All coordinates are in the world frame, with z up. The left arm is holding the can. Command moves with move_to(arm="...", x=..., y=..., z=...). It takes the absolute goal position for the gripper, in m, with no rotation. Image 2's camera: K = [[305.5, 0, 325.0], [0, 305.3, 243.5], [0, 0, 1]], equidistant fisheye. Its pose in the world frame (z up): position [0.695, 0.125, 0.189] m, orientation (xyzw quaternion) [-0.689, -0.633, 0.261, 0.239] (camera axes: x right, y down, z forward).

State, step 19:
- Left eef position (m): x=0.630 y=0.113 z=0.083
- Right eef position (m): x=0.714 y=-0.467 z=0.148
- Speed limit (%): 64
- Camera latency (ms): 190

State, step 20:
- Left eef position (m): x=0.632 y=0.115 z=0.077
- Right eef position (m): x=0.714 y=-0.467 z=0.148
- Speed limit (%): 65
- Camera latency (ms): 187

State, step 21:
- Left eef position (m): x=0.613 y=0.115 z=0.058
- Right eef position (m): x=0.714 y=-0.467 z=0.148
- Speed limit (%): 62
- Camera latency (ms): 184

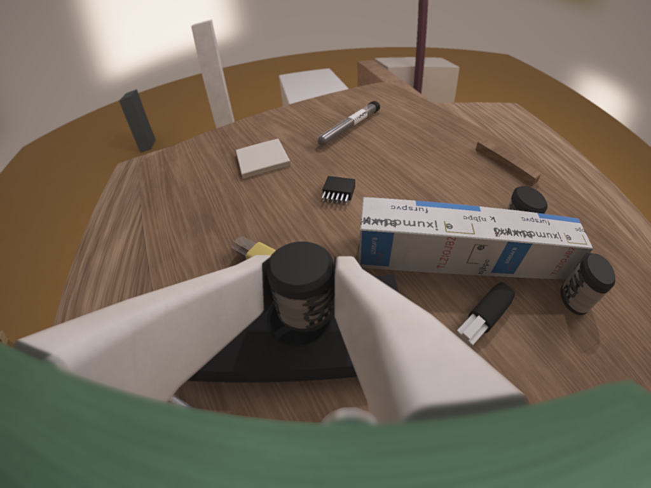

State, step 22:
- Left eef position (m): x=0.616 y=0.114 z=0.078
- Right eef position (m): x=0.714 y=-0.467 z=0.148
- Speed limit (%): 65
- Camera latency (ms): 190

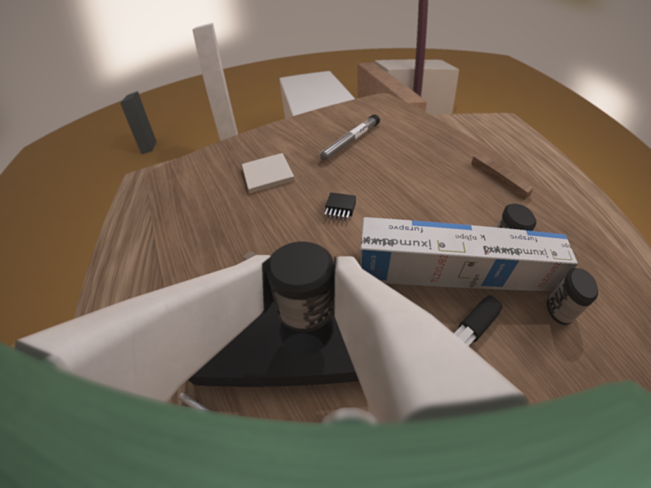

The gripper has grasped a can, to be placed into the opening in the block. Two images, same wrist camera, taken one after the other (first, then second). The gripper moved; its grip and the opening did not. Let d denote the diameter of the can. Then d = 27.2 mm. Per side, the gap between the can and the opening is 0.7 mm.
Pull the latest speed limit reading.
65%
